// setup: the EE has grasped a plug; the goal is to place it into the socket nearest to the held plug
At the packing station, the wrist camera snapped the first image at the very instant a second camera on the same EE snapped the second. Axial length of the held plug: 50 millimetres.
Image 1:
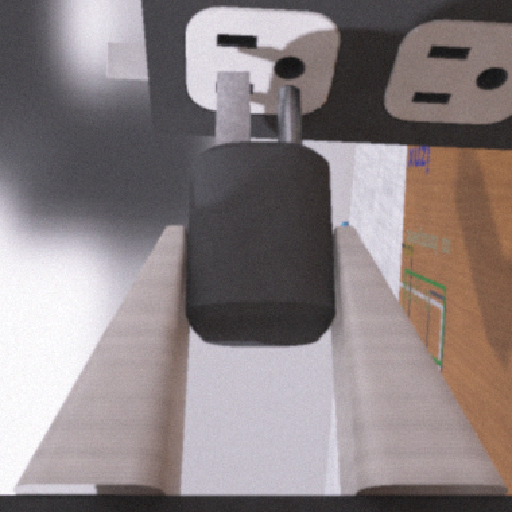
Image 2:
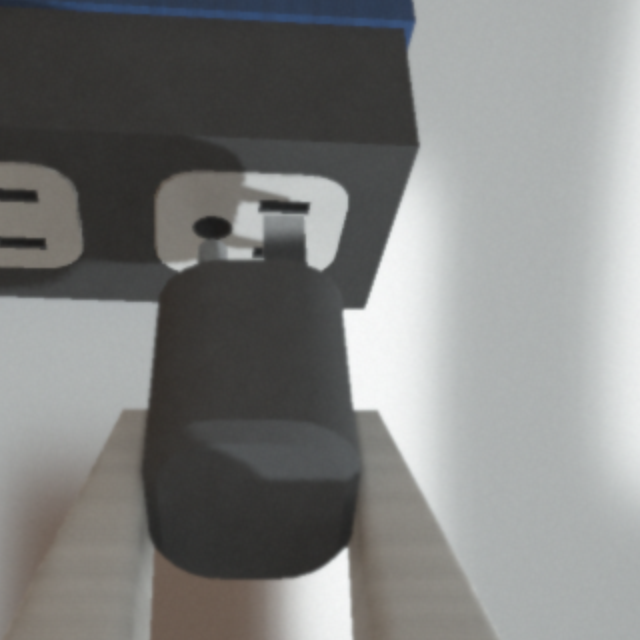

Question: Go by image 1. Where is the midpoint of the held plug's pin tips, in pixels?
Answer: (260, 89)
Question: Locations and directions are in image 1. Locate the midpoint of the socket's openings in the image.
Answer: (260, 66)
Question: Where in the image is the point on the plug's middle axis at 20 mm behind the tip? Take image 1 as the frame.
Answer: (260, 180)
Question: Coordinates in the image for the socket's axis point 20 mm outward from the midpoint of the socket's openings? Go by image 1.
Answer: (260, 140)
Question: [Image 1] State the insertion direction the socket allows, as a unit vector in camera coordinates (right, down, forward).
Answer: [0.00, -0.83, 0.56]
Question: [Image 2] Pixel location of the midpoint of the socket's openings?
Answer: (248, 229)
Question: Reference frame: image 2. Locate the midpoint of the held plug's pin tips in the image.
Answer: (249, 248)
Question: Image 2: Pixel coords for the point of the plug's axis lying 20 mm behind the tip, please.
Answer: (250, 339)
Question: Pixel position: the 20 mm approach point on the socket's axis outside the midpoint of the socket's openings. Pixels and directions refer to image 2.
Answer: (249, 336)
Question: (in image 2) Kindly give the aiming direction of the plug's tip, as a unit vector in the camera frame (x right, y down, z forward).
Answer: [0.00, -0.67, 0.74]
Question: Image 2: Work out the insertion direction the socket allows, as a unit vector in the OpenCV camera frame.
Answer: [0.00, -0.83, 0.55]
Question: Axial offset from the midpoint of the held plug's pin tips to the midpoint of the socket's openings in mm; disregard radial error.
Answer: 5 mm
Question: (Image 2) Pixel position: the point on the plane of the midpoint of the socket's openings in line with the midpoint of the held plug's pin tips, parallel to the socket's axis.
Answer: (249, 223)
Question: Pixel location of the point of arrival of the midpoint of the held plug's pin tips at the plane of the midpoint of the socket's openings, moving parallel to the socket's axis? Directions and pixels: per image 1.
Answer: (260, 72)
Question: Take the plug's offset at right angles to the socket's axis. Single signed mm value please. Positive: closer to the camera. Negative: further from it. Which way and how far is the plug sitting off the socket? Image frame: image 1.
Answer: -2
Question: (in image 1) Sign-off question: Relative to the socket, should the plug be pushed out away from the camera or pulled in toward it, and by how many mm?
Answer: In toward the camera, 2 mm
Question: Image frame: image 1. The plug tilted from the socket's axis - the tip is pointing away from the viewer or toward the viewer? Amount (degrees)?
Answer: 14° toward
